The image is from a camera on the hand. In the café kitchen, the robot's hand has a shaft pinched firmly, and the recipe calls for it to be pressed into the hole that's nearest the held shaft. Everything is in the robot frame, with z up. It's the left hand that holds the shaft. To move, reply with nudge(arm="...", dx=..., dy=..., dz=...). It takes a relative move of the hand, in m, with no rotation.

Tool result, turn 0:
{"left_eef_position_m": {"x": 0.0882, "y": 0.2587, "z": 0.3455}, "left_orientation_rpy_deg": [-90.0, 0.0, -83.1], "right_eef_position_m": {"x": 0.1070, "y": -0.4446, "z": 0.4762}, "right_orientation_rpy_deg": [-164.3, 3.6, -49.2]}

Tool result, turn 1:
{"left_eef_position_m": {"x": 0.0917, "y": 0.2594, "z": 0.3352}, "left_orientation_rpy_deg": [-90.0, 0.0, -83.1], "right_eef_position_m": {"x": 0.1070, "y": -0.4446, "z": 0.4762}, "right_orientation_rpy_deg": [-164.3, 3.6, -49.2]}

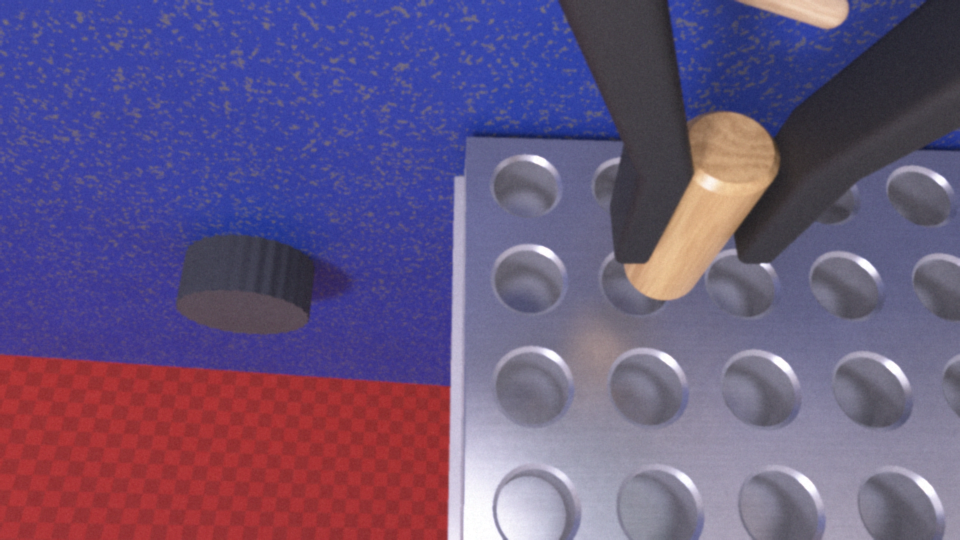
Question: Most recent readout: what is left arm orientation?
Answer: [-90.0, 0.0, -83.1]
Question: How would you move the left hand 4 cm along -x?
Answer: nudge(arm="left", dx=-0.0400, dy=0.0000, dz=0.0000)
